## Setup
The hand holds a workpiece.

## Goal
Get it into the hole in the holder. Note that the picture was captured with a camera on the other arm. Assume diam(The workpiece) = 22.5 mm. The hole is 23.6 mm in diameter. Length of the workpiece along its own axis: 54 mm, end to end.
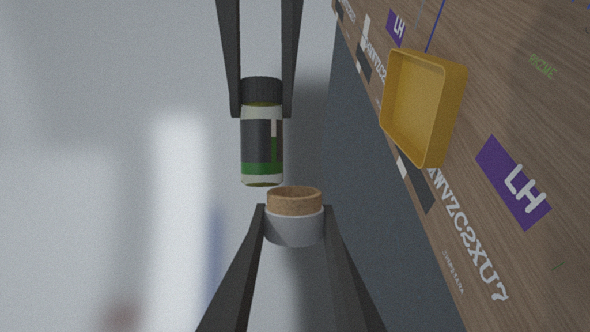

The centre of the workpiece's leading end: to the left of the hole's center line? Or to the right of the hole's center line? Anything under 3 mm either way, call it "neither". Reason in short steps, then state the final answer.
Leading end at x=262, y=184, hole at x=294, y=191
Gap along the axis ≈ 3.3 mm
Pushed straight in, it lands at x=262, y=190
Its miss has a component of 31.6 px to the left
Scale that way ≈ 1.89 px/mm
Offset = 31.6 / 1.89 = 16.7 mm
Answer: left
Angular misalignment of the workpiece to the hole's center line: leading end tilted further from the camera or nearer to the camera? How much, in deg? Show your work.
If it were straight, the workpiece would be seen about 77° from end-on
It's seen about 82° from end-on
Its tail end leans 82 - 77 = 5° further from the camera, so its leading end points nearer to the camera
Answer: nearer, 5 deg
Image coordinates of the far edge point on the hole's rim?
x=292, y=186
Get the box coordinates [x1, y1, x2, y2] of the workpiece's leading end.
[244, 182, 279, 187]
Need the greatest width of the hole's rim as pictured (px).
45 px
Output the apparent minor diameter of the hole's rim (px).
11 px
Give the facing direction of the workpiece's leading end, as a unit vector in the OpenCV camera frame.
[0.00, 1.00, 0.08]
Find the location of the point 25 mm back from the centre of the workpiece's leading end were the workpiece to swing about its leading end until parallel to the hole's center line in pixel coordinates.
x=261, y=137
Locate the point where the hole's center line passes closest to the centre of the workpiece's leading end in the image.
x=294, y=185
